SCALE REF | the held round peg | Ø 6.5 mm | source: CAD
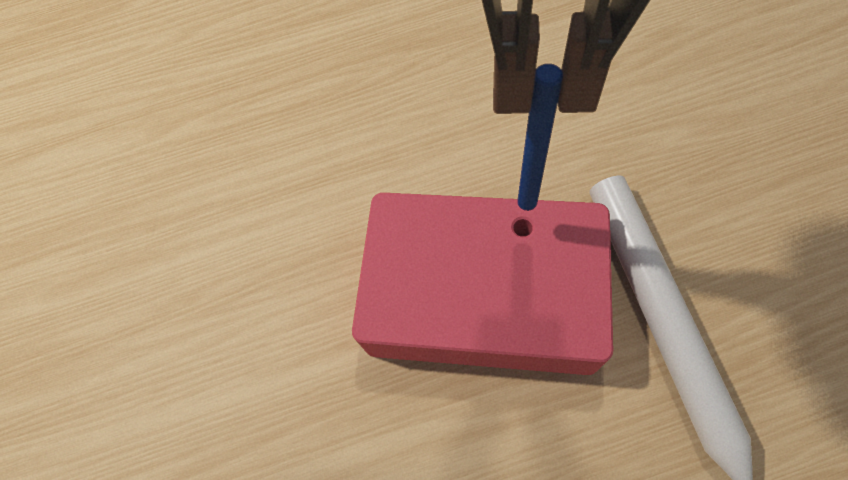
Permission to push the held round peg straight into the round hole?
Yes. It's lined up and straight, so slide it straight in.

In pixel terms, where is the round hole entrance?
(523, 227)

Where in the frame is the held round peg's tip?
(527, 202)

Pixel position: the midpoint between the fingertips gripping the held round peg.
(543, 100)

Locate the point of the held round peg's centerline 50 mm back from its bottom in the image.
(542, 109)

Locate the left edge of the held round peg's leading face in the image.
(519, 201)

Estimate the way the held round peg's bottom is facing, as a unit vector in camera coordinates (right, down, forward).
[0.09, 0.39, 0.92]

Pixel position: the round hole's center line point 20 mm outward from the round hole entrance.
(527, 201)

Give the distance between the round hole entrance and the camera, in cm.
20.4 cm

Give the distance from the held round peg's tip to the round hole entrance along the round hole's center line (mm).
19.1 mm

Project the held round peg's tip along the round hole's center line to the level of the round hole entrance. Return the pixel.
(523, 226)

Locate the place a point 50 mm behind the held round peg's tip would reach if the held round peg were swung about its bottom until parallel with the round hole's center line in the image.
(543, 110)
